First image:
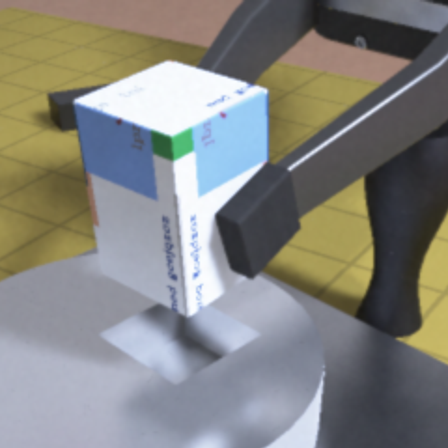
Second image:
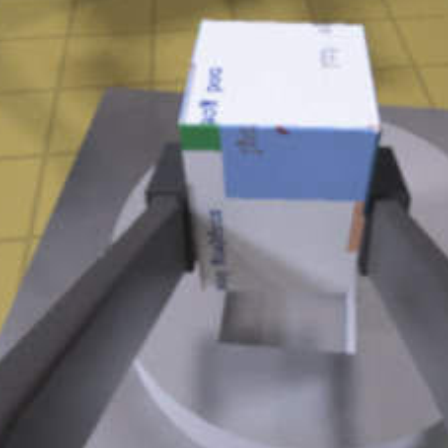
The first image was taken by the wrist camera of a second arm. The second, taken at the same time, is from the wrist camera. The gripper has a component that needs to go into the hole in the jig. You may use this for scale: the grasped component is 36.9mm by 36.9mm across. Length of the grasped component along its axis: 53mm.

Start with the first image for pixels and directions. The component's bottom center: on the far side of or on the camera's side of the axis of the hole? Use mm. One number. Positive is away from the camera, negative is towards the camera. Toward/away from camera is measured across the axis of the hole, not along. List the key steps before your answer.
The first image: bottom at (185,269), hole at (179,334)
The second image: bottom at (277,235), hole at (290,288)
Let g be the gap along the axis, d the offset away from the first image's camera, and s the offset to the right in the first image
s ≈ 2.9 mm
In the first image it looks 20.0 mm out along the axis: 0.83 g + 0.56 d = 20.0
In the second image it looks 14.0 mm out along the axis: 0.52 g - 0.57 d - 0.64 s = 14.0
Solving: g = 26.5 mm, d = -3.6 mm
Final answer: -3.6
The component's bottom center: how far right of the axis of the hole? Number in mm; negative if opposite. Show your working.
Bottom at (185,269), hole at (179,334)
Gap along the axis ≈ 26.7 mm
Pushed straight in, it lands at (188,340)
Its miss has a component of 8.5 px right
Scale that way ≈ 2.97 px/mm
Offset = 8.5 / 2.97 = 2.9 mm
Final answer: 2.9
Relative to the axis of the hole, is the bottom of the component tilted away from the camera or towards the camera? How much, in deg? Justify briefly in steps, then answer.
If it were straight, the component would be seen about 60° from end-on
It's seen about 58° from end-on
Its top leans 60 - 58 = 2° towards the camera, so its bottom points away from the camera
Final answer: 2 deg away
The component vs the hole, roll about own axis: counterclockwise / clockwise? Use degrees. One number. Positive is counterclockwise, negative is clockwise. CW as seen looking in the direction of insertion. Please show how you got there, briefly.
Across its bottom, its midline runs from (144,295) to (223,245)
Matched to the hole, that would run from (142,293) to (226,246)
So it's rolled about 4° counterclockwise
Final answer: 4
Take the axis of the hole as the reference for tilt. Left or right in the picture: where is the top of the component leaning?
Left
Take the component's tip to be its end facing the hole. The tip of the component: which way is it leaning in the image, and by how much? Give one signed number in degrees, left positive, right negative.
-2°
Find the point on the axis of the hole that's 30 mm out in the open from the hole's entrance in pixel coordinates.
(175,254)
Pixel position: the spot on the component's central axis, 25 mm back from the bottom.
(179,194)
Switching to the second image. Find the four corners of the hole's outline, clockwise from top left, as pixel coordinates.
(235,233), (353,241), (355,353), (217,343)
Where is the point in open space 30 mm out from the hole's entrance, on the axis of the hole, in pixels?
(294,230)
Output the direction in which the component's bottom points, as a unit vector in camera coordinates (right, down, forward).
[-0.03, 0.69, 0.73]
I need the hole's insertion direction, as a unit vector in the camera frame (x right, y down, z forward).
[-0.03, 0.65, 0.76]
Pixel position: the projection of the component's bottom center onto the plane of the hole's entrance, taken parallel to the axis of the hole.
(275,286)
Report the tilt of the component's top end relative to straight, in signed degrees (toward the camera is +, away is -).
-3°
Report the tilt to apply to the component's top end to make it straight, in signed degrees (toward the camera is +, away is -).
+3°
